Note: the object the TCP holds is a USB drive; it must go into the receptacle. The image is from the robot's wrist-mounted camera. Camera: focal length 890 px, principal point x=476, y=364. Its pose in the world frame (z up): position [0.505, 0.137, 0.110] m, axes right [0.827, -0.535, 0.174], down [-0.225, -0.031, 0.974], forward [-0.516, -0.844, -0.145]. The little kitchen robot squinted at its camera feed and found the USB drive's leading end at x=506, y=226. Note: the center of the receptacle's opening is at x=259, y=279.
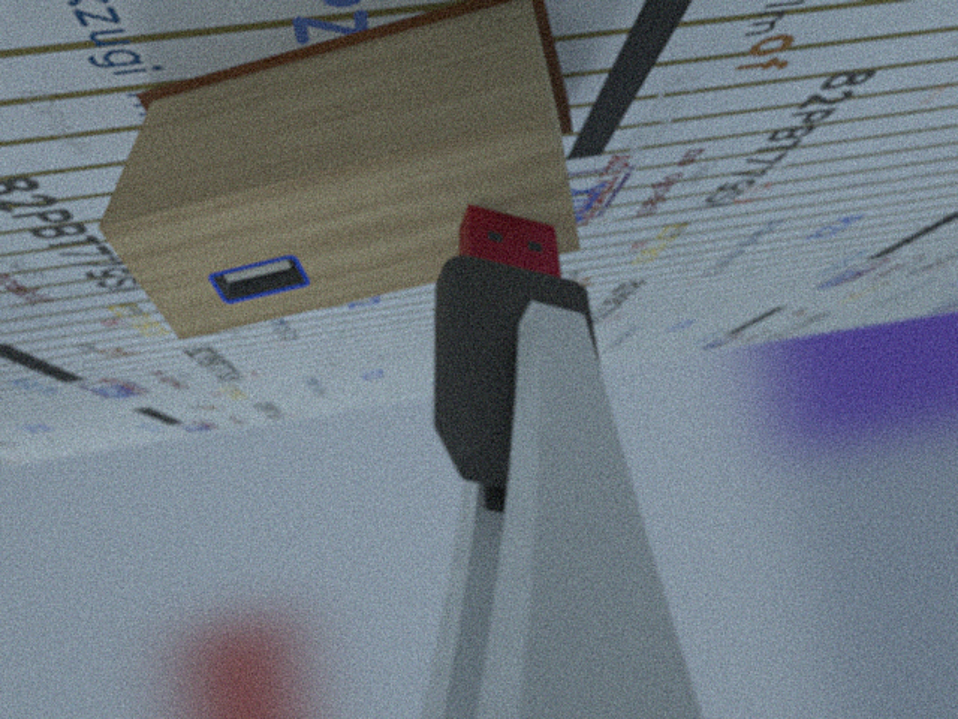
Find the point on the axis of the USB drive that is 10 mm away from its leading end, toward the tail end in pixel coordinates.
x=510, y=277

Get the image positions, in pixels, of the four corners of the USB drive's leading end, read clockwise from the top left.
x=468, y=202, x=556, y=224, x=543, y=250, x=457, y=229

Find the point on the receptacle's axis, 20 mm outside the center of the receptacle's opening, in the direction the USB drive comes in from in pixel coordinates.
x=237, y=385

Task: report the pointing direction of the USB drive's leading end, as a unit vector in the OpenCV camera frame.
[-0.03, -0.73, 0.68]

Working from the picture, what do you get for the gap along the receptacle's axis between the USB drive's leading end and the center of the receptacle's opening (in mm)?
3.4

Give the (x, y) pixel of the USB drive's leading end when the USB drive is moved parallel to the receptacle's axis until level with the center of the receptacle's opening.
x=505, y=210

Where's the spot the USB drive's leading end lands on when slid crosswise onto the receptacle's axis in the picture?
x=255, y=296

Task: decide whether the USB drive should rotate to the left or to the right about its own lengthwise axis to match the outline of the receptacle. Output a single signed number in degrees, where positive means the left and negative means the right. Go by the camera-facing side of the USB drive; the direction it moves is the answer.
34

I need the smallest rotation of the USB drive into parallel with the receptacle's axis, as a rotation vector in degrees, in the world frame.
[0, 0, 0]

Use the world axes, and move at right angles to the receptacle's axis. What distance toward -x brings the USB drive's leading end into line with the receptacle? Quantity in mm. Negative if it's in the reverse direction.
34.4

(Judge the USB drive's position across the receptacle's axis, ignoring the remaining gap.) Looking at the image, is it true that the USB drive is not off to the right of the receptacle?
No

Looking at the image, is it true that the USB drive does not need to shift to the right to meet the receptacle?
Yes

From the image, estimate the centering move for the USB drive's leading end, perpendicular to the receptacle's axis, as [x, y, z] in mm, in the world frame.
[-34.4, 11.8, 1.1]

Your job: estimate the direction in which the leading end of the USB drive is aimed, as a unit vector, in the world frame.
[-0.21, -0.54, -0.81]

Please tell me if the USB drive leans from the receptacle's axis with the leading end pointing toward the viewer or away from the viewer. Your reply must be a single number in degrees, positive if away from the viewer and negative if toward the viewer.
0

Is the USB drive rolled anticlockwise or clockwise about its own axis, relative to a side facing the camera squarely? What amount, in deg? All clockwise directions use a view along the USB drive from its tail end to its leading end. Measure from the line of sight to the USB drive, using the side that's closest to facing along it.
23° clockwise

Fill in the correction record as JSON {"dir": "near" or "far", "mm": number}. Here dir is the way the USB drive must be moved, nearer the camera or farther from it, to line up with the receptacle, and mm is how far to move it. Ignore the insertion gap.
{"dir": "far", "mm": 16.0}

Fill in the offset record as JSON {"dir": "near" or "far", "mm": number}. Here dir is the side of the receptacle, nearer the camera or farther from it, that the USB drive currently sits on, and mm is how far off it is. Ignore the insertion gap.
{"dir": "near", "mm": 16.0}
